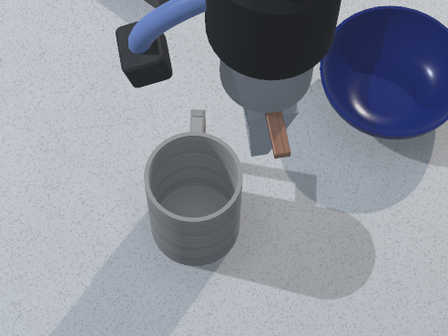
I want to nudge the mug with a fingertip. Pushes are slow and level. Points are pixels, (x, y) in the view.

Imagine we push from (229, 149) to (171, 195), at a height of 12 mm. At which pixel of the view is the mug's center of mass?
(194, 197)

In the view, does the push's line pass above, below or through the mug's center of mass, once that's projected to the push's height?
Above it

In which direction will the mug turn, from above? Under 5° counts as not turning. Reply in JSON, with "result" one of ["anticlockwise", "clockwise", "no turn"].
{"result": "anticlockwise"}
